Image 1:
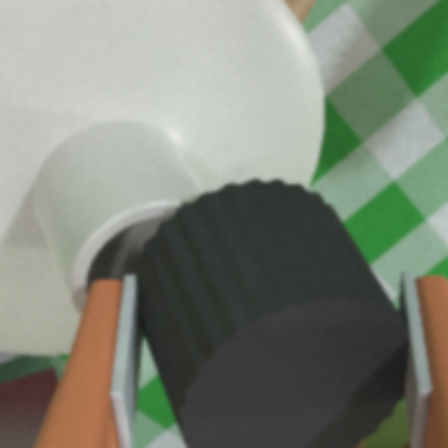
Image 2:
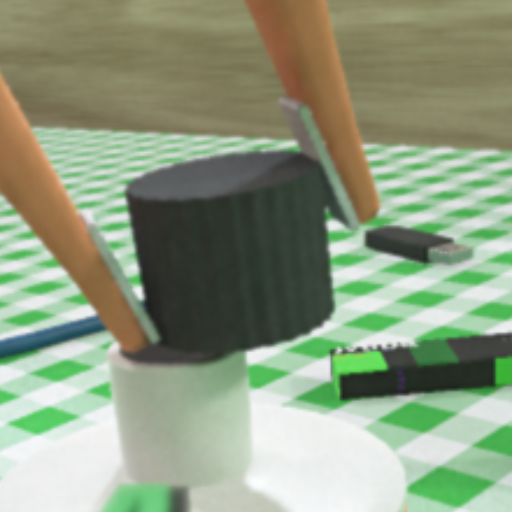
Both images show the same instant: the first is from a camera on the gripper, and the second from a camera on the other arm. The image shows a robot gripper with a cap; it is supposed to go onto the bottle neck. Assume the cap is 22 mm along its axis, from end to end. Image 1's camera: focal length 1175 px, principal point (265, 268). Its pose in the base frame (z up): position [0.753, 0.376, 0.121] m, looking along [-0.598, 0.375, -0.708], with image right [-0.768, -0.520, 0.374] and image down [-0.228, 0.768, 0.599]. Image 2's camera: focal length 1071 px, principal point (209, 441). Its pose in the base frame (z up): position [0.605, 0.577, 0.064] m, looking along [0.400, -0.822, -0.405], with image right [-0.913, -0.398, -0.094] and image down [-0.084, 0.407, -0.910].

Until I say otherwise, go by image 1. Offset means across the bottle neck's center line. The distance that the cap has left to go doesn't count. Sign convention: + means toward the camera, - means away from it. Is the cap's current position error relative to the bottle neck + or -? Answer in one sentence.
The error is -.
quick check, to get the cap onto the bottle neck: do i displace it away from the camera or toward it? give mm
toward the camera, 4.3 mm
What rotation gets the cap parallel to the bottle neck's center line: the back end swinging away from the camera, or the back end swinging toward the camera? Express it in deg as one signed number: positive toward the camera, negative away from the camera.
0
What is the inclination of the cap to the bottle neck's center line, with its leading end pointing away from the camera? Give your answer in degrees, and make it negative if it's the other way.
0
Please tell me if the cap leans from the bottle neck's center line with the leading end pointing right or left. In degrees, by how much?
right, 3°
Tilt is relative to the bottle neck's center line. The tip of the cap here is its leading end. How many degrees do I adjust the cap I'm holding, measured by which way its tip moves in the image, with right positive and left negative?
-3°
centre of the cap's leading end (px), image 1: (239, 271)
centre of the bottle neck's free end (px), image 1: (154, 273)
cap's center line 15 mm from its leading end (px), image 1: (279, 351)
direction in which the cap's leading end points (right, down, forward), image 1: [-0.33, -0.63, 0.71]
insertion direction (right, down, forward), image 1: [-0.37, -0.60, 0.71]
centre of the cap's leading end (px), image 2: (241, 318)
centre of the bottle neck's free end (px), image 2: (175, 344)
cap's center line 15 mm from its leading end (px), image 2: (228, 222)
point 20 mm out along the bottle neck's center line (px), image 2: (160, 213)
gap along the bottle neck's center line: 0.27 cm
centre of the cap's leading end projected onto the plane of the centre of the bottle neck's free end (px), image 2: (243, 335)
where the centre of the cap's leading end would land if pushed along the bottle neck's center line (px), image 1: (232, 258)
